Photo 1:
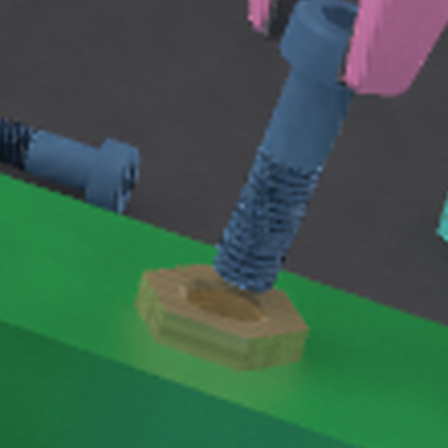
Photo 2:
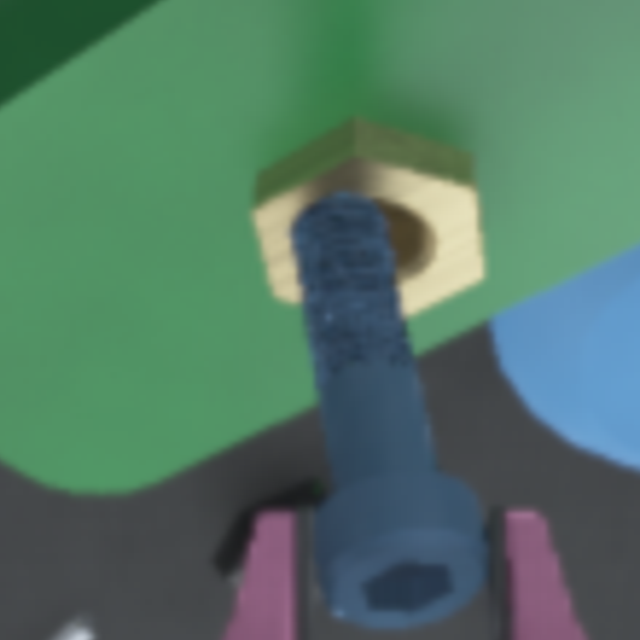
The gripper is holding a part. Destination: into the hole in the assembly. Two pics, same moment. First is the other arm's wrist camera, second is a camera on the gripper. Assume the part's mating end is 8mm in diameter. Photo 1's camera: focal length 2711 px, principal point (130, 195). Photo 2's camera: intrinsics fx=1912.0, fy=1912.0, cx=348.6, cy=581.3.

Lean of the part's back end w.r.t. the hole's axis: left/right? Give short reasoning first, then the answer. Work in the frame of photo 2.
Tip at (336, 225)
30 mm back along its center line: (396, 530)
If it were straight, that would be at (334, 534)
The difference has a component of 62.2 px right
At about 13.88 px/mm, that's 62.2 / 13.88 = 4.5 mm
Its back end leans asin(4.5 / 30) = 9° that way, so its tip points left
=> Right
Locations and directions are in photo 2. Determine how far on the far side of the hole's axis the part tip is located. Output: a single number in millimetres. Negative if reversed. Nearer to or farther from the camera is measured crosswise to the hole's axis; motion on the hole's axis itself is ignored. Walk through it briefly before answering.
Photo 2: tip at (336, 225), hole at (371, 245)
Photo 1: tip at (242, 275), hole at (225, 300)
Let g be the gap along the axis, d the offset away from photo 2's camera, and s the offset to the right in photo 2
s ≈ -2.8 mm
In photo 2 it looks -1.6 mm out along the axis: 0.74 g + 0.68 d + 0.01 s = -1.6
In photo 1 it looks 3.4 mm out along the axis: 0.93 g - 0.25 d - 0.26 s = 3.4
Solving: g = 1.7 mm, d = -4.2 mm
=> -4.2
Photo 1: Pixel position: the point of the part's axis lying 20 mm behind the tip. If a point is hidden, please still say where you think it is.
(302, 132)
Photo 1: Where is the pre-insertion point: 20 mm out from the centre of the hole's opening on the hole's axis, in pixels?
(270, 143)
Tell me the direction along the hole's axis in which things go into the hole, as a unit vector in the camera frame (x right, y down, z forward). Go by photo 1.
[-0.25, 0.91, 0.34]
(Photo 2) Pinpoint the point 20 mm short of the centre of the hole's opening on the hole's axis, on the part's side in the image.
(372, 439)
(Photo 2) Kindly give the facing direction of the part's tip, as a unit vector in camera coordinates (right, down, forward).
[-0.15, -0.83, 0.53]
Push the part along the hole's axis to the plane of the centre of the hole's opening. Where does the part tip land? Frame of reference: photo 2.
(336, 209)
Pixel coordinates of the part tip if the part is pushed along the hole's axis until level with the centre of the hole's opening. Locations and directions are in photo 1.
(238, 288)
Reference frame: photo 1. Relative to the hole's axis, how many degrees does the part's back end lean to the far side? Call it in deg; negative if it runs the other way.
-6
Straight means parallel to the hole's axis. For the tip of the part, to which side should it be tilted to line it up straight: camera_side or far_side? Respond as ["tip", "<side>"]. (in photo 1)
["tip", "camera_side"]
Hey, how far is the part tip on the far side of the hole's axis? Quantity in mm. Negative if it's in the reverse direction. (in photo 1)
5.0
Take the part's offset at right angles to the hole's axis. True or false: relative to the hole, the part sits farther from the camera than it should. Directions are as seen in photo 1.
True
